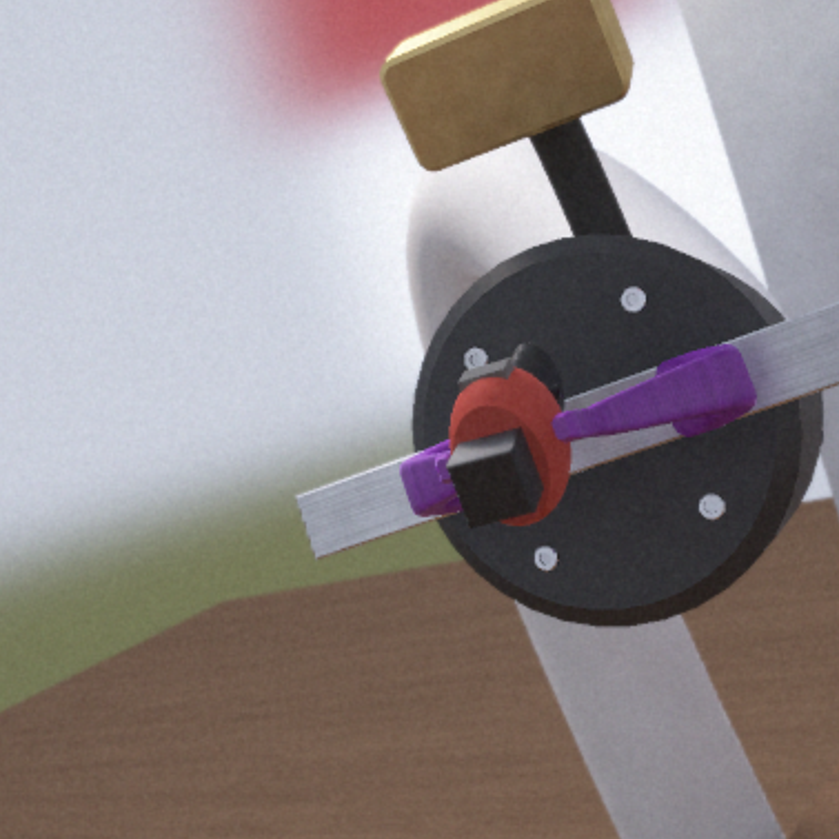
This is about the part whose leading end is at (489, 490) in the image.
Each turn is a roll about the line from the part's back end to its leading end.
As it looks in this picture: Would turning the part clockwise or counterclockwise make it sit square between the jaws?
Counterclockwise
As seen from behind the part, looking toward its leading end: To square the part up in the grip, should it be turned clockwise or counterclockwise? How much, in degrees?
4° clockwise
